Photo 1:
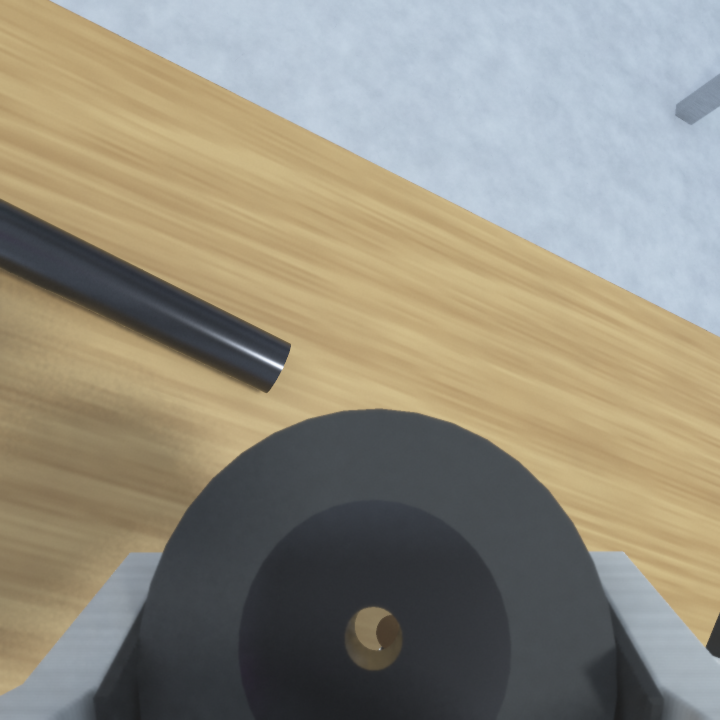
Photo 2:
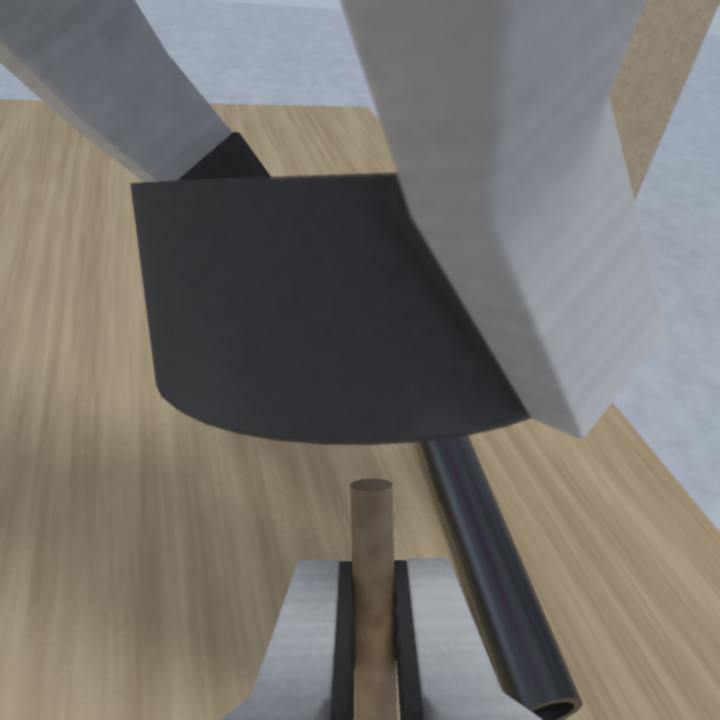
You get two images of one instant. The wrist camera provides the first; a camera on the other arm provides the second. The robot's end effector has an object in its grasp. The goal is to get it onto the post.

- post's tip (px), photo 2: (371, 484)
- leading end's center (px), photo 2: (369, 364)
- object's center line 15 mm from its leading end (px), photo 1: (374, 634)
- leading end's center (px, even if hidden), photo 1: (376, 626)
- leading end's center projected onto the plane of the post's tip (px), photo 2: (372, 483)
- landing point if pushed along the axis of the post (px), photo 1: (391, 630)
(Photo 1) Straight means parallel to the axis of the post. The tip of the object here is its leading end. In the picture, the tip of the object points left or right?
left
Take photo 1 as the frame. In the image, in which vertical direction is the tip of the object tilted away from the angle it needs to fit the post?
Up
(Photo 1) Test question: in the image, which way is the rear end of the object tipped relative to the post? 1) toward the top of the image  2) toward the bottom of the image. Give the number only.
2
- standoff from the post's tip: 13.5 mm
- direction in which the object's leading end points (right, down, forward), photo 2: [0.03, 0.96, 0.28]
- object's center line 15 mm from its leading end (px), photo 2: (366, 226)
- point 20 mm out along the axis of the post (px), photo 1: (368, 626)
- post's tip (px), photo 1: (392, 632)
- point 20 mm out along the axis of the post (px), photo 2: (367, 305)
